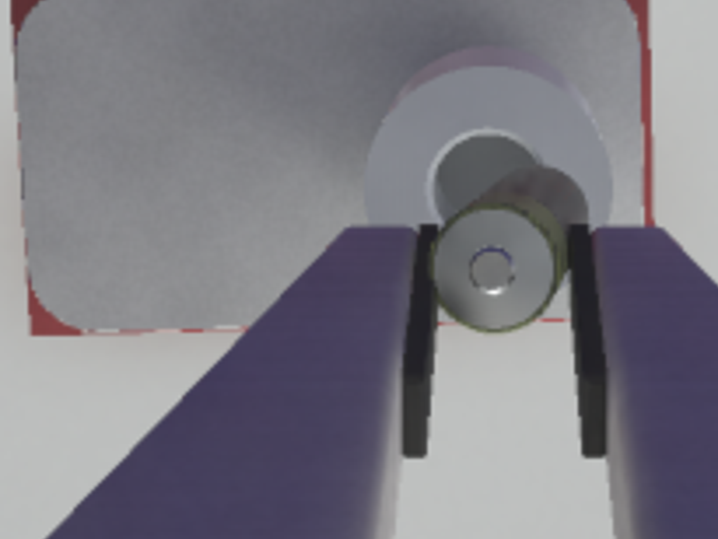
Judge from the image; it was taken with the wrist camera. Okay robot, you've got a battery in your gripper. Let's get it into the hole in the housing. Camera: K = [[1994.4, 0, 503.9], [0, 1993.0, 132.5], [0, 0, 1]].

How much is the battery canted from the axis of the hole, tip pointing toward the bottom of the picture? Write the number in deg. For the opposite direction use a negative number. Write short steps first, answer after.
Tip at x=537, y=216
30 mm back along its center line: x=509, y=249
If it were straight, that would be at x=543, y=274
The difference has a component of 24.8 px toward the top of the picture
At about 11.48 px/mm, that's 24.8 / 11.48 = 2.2 mm
Its rear end leans asin(2.2 / 30) = 4° that way, so its tip points toward the bottom of the picture
So: 4
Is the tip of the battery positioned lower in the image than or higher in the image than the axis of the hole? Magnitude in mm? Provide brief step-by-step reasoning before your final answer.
Tip at x=537, y=216, hole at x=488, y=190
Gap along the axis ≈ 17.9 mm
Pushed straight in, it lands at x=534, y=189
Its miss has a component of 0.5 px toward the top of the picture
Scale that way ≈ 9.02 px/mm
Offset = 0.5 / 9.02 = 0.1 mm
So: Higher, 0.1 mm
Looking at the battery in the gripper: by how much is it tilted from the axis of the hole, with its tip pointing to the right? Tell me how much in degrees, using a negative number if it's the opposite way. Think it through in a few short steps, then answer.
Tip at x=537, y=216
30 mm back along its center line: x=509, y=249
If it were straight, that would be at x=543, y=274
The difference has a component of 33.4 px to the left
At about 11.67 px/mm, that's 33.4 / 11.67 = 2.9 mm
Its rear end leans asin(2.9 / 30) = 6° that way, so its tip points to the right
So: 6
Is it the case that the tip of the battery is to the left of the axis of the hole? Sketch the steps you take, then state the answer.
Tip at x=537, y=216, hole at x=488, y=190
Gap along the axis ≈ 17.9 mm
Pushed straight in, it lands at x=534, y=189
Its miss has a component of 46.5 px to the right
Scale that way ≈ 9.13 px/mm
Offset = 46.5 / 9.13 = 5.1 mm
So: No
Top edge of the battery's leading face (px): x=537, y=166
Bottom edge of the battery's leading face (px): x=537, y=266
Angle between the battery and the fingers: 15°
